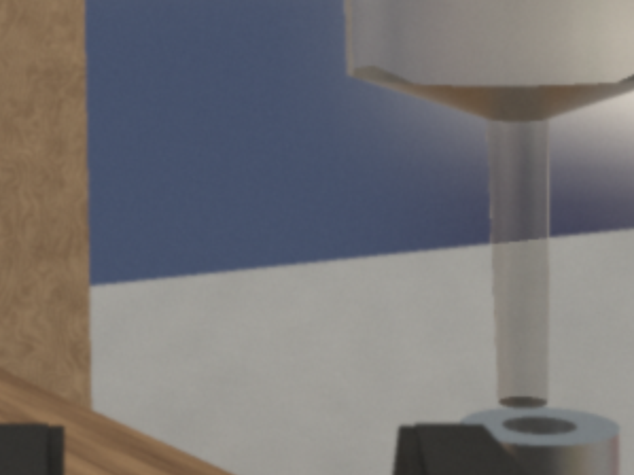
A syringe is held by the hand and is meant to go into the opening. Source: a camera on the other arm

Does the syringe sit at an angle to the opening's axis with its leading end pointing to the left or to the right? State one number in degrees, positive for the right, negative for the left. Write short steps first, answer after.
Leading end at [523, 402]
20 mm back along its center line: [517, 83]
If it were straight, that would be at [520, 83]
The difference has a component of 2.9 px to the left
At about 16.53 px/mm, that's 2.9 / 16.53 = 0.2 mm
Its tail end leans asin(0.2 / 20) = 1° that way, so its leading end points to the right
Answer: 1
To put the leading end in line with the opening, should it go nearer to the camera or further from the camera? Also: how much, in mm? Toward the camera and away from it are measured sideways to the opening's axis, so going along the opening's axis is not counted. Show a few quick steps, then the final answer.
Leading end at [523, 402], opening at [539, 425]
Gap along the axis ≈ 1.9 mm
Pushed straight in, it lands at [523, 431]
Its miss has a component of 6.7 px nearer to the camera
Scale that way ≈ 3.89 px/mm
Offset = 6.7 / 3.89 = 1.7 mm
Answer: 1.7 mm further
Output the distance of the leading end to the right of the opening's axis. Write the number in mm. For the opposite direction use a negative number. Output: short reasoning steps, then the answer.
Leading end at [523, 402], opening at [539, 425]
Gap along the axis ≈ 1.9 mm
Pushed straight in, it lands at [523, 431]
Its miss has a component of 16.2 px to the left
Scale that way ≈ 16.33 px/mm
Offset = 16.2 / 16.33 = 1.0 mm
Answer: -1.0
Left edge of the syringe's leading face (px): [497, 401]
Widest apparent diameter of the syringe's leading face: 50 px
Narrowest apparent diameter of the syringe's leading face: 12 px
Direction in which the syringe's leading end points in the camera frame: [0.03, 1.00, 0.06]
